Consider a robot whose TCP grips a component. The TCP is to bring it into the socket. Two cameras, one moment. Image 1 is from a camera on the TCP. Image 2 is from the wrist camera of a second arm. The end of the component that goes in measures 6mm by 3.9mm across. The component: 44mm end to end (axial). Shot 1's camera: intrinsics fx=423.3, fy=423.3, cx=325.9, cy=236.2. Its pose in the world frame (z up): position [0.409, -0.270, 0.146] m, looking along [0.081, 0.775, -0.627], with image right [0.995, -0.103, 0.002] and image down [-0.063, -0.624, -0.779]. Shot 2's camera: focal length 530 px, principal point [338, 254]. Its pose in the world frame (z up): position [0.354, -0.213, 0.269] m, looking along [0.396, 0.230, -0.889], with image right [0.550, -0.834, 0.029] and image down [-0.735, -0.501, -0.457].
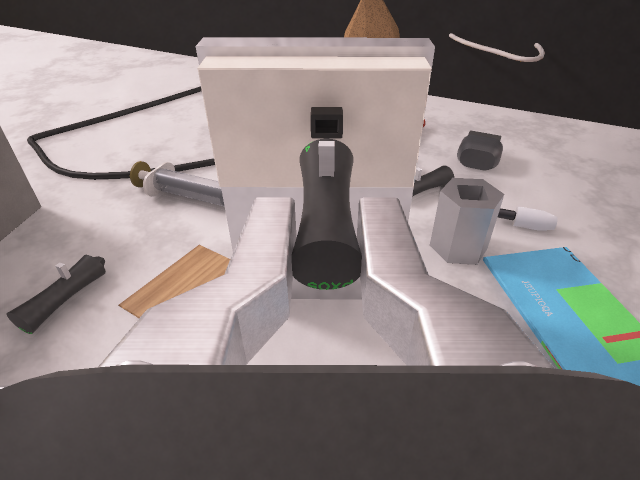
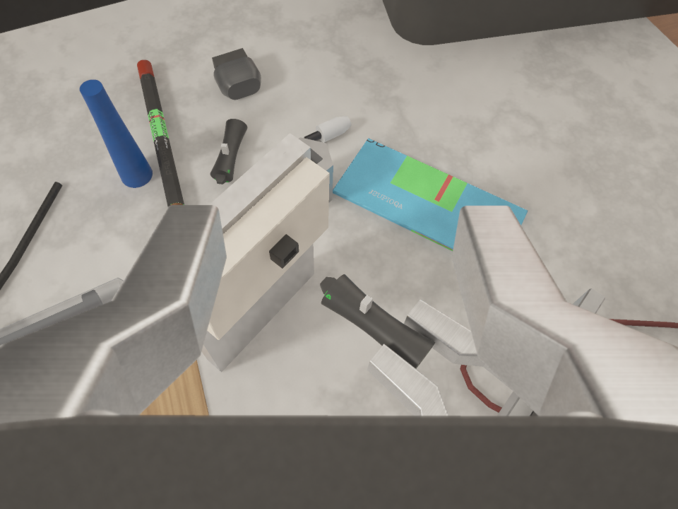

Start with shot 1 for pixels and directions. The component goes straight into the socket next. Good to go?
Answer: Yes. It's lined up and straight, so push it straight in.

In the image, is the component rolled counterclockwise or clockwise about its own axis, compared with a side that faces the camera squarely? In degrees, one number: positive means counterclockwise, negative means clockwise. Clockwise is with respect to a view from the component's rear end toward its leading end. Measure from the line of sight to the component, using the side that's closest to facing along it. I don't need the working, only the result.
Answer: 0

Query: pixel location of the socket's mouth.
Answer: [326, 126]

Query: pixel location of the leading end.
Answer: [326, 151]

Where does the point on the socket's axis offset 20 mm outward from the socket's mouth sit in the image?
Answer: [326, 159]

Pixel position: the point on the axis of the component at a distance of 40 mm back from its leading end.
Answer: [326, 250]

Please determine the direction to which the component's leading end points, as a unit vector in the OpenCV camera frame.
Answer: [0.00, -0.63, 0.78]

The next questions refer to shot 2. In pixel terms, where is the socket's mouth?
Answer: [290, 255]

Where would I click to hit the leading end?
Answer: [323, 281]

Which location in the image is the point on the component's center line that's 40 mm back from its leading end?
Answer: [412, 350]

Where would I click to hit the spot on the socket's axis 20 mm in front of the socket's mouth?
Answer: [331, 288]

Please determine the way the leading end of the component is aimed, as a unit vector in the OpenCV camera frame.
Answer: [-0.77, -0.57, 0.27]

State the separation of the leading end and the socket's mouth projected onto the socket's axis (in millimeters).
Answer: 16 mm

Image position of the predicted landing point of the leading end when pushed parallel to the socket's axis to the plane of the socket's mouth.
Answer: [290, 255]

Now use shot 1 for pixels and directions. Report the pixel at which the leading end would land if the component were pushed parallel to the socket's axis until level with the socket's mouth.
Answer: [326, 126]

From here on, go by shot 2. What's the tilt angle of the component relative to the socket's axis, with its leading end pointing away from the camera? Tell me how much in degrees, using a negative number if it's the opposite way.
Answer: 0

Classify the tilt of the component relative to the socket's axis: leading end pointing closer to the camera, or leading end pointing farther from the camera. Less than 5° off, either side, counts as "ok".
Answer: ok
